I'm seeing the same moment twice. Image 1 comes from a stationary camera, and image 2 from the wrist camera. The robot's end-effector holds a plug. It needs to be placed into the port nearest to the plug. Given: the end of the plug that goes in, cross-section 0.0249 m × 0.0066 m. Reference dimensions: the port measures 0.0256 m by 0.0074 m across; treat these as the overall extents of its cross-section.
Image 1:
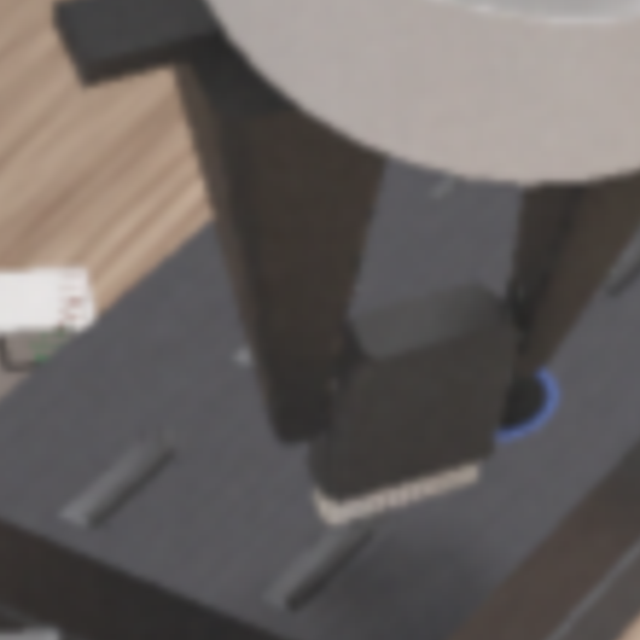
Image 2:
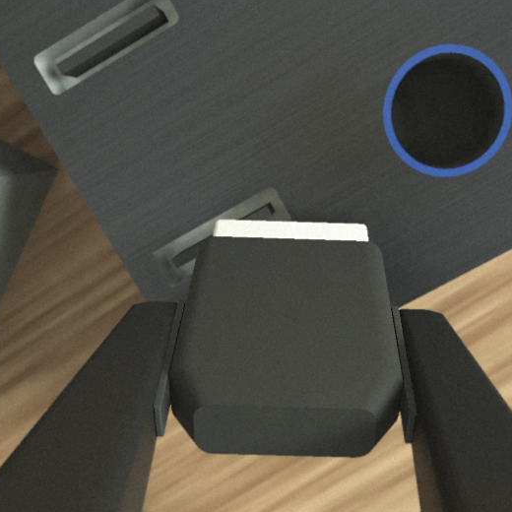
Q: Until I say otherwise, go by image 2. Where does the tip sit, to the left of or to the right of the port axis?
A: Right
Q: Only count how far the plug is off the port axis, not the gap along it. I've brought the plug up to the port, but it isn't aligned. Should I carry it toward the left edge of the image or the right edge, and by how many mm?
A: The left edge, 12.9 mm
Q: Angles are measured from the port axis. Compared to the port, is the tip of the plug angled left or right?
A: Left.
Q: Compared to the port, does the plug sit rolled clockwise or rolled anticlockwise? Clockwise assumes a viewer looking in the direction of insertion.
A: Clockwise
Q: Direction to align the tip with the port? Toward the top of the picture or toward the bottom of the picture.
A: Down
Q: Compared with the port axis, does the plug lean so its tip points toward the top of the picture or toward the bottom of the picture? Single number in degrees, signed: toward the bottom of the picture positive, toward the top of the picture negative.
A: -21
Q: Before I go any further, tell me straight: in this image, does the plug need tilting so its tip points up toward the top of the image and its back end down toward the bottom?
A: No
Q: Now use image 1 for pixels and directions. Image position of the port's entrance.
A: [327, 557]
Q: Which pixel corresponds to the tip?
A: [394, 486]
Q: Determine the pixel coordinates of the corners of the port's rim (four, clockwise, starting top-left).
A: [258, 598], [356, 503], [394, 518], [297, 614]
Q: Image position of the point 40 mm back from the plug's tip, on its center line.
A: [422, 342]
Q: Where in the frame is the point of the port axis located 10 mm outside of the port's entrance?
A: [320, 508]
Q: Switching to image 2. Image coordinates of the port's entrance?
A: [220, 238]
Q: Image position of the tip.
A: [290, 238]
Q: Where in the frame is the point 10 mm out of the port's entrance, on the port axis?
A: [212, 246]
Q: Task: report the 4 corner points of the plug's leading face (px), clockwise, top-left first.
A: [215, 218], [366, 223], [363, 258], [216, 253]
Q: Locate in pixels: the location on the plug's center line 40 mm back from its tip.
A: [285, 398]
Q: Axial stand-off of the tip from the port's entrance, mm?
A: 8.1 mm
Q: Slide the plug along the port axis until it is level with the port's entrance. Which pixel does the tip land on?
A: [293, 232]
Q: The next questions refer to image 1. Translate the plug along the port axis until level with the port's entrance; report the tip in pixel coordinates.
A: [399, 525]
